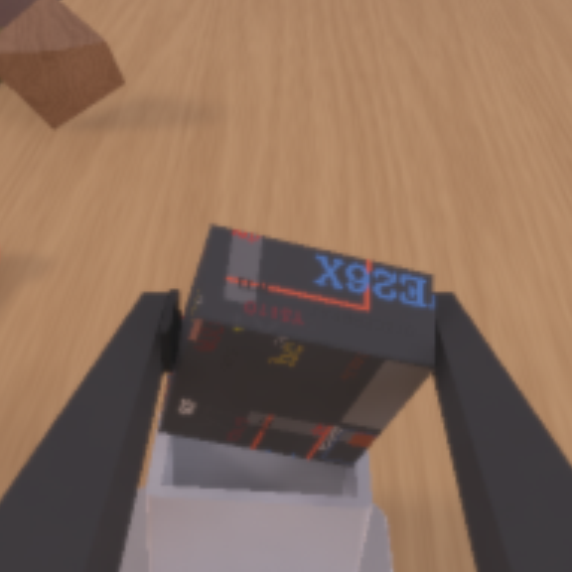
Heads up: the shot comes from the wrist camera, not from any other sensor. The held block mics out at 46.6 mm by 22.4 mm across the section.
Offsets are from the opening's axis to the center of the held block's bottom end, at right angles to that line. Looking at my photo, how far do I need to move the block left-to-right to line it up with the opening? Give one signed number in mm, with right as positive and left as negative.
+1.1 mm
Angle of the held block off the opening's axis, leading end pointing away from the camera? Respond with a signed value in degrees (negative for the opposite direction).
+18.6
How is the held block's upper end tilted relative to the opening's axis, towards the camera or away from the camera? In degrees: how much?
18.6° towards
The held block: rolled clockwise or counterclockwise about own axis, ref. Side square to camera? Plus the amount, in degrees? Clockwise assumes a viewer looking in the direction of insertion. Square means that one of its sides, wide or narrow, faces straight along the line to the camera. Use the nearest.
20.2° counterclockwise
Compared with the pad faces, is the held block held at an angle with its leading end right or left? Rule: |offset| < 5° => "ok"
Left
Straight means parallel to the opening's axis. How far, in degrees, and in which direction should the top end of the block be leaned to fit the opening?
11.7° to the left
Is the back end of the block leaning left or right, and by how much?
Right, 11.7°
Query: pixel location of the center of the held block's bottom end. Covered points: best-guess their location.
[261, 408]
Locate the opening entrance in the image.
[261, 455]
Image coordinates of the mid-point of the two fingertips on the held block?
[297, 309]
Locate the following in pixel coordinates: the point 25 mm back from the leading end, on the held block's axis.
[288, 358]
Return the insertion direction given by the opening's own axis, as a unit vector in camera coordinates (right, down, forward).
[-0.08, 0.78, 0.62]
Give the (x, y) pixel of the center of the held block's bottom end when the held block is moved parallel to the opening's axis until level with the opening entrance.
[257, 456]
